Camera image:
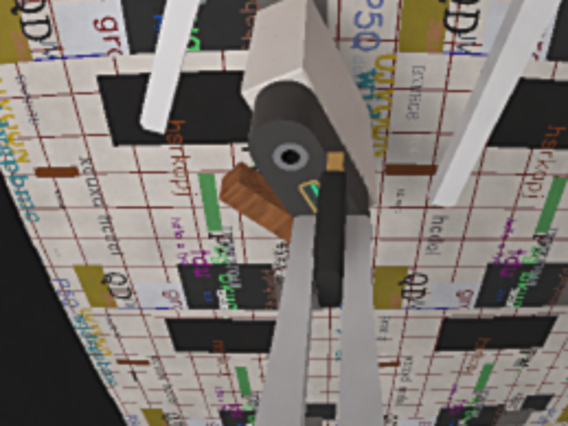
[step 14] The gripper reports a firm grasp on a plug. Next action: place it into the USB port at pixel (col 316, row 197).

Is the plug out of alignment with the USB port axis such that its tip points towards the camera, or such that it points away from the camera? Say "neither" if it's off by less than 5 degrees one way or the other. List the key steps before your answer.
Tip at (336, 168)
30 mm back along its center line: (331, 239)
If it were straight, that would be at (338, 242)
The difference has a component of 3.3 px towards the camera
At about 2.59 px/mm, that's 3.3 / 2.59 = 1.3 mm
Its rear end leans asin(1.3 / 30) = 2° that way, so its tip points away from the camera
Answer: neither

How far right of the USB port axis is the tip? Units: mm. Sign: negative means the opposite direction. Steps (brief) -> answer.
Tip at (336, 168), USB port at (316, 197)
Gap along the axis ≈ 10.2 mm
Pushed straight in, it lands at (335, 147)
Its miss has a component of 19.7 px right
Scale that way ≈ 3.12 px/mm
Offset = 19.7 / 3.12 = 6.3 mm
Answer: 6.3

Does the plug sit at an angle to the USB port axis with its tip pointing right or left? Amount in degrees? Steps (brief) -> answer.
Tip at (336, 168)
30 mm back along its center line: (331, 239)
If it were straight, that would be at (338, 242)
The difference has a component of 6.7 px left
At about 3.81 px/mm, that's 6.7 / 3.81 = 1.8 mm
Its rear end leans asin(1.8 / 30) = 3° that way, so its tip points right
Answer: Right, 3 degrees

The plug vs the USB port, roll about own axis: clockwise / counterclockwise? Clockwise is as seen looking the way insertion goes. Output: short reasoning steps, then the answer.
Across its tip, its midline runs from (328, 168) to (343, 168)
Matched to the USB port, that would run from (329, 170) to (343, 166)
So it's rolled about 21° clockwise
Answer: Clockwise

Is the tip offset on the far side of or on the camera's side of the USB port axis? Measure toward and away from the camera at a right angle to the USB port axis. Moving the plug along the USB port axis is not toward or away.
Camera's side

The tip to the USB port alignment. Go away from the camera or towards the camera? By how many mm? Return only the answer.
Away, 21.2 mm

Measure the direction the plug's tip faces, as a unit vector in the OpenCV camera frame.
[0.01, -0.70, 0.71]

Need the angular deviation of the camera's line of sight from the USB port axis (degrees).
43 degrees

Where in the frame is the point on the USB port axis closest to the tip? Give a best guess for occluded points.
(316, 219)

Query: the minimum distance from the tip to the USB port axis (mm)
22.2 mm
